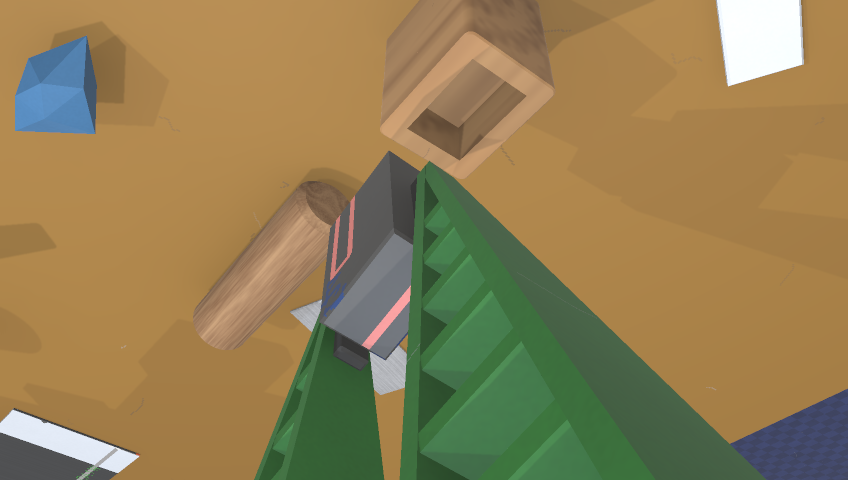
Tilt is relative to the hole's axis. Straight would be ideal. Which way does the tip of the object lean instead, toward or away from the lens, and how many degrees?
Away from the lens, 20°

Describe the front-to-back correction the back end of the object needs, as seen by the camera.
Leaning away from the camera

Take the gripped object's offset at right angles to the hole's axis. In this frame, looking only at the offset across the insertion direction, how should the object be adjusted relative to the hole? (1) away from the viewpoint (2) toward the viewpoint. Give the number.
2

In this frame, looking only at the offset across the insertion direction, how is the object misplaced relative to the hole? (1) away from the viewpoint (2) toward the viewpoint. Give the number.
1

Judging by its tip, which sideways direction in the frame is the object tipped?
Left

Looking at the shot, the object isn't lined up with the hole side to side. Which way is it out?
Left

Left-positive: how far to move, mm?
-15.9 mm
